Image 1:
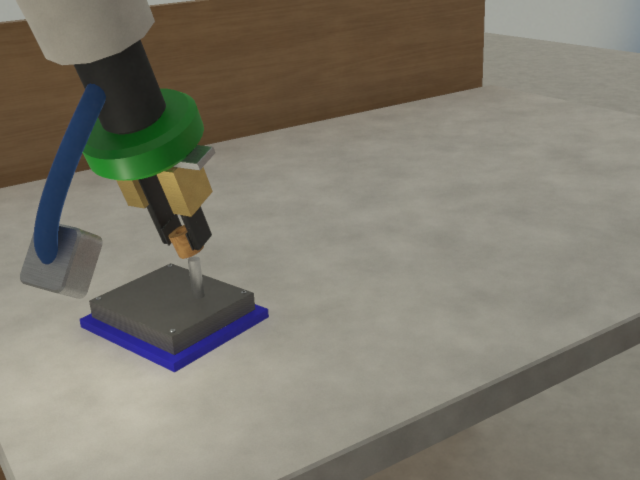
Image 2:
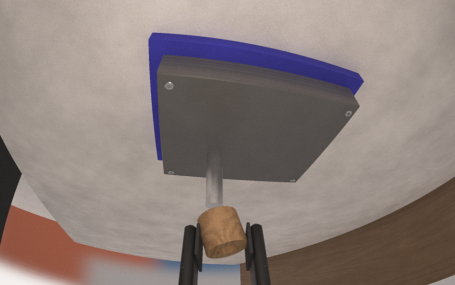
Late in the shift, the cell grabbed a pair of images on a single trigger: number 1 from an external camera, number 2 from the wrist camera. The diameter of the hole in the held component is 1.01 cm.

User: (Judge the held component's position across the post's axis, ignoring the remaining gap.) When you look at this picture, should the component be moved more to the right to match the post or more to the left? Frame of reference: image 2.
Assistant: left
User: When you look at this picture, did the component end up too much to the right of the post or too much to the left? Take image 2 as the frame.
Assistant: right
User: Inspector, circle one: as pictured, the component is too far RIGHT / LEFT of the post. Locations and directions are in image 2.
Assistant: Right
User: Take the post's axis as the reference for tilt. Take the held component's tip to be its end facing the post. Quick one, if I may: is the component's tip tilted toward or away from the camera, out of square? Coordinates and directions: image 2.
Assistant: Away
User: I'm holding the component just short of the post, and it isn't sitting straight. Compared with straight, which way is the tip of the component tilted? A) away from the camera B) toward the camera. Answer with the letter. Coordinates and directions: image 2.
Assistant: A
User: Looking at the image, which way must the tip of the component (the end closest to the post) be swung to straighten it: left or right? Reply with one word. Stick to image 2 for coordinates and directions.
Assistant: right
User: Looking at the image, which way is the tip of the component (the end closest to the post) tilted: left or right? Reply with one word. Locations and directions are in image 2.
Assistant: left
